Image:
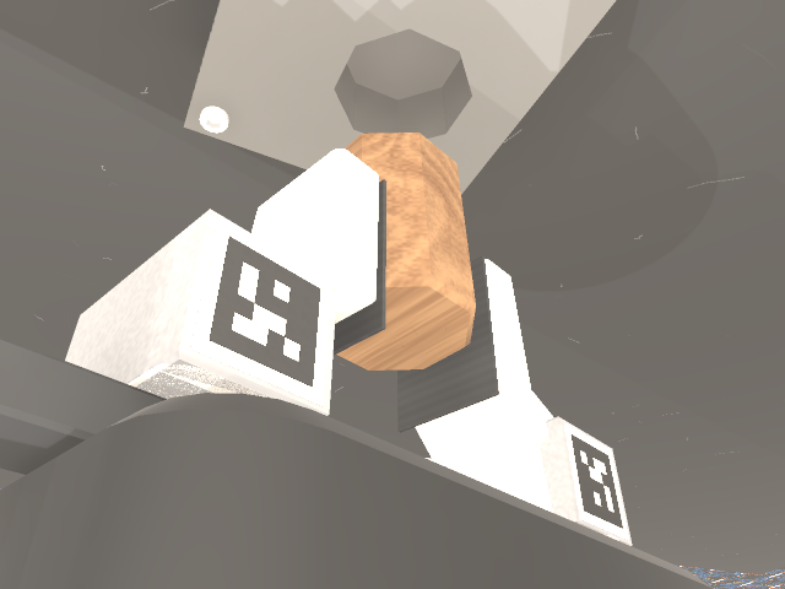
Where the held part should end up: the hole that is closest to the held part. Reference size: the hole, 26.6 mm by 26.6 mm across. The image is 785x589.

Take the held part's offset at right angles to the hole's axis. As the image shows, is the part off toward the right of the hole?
No
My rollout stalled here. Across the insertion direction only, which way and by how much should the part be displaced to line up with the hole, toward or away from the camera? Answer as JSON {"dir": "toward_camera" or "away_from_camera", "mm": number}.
{"dir": "toward_camera", "mm": 2}
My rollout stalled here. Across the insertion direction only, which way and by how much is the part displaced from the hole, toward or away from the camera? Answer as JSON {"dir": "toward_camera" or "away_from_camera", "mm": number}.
{"dir": "away_from_camera", "mm": 2}
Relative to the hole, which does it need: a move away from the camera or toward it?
toward
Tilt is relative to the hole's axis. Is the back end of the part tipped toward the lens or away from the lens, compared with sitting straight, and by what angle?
Toward the lens, 1.8°
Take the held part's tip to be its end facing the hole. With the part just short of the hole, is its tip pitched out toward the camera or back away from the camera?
Back away from the camera
